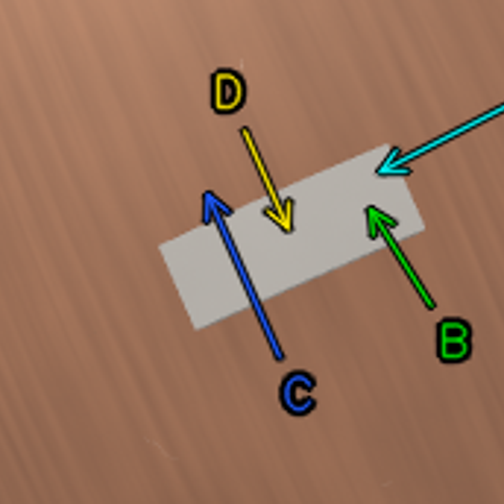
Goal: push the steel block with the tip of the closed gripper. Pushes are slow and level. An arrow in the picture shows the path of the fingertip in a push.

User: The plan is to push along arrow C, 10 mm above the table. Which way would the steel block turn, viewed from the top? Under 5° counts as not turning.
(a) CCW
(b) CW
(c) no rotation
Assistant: b
